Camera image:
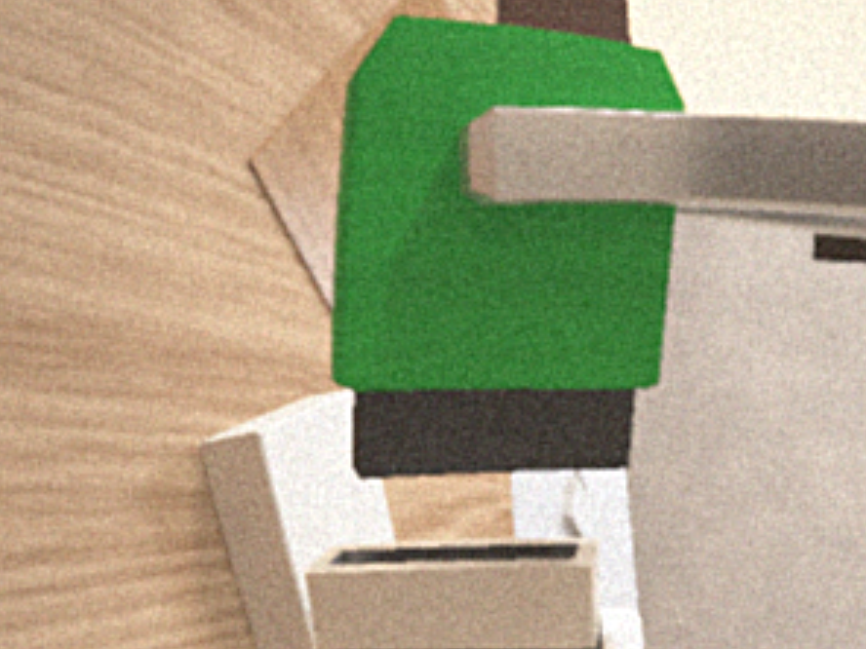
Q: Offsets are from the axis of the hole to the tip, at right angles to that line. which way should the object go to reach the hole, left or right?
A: left
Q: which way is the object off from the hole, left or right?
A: right
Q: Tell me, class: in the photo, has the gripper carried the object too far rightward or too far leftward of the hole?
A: It has carried it too far rightward.
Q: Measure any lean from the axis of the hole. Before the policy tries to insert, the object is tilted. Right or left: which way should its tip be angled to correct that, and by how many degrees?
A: Right, 6 degrees
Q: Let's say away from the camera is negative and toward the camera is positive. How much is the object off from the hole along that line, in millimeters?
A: +9 mm
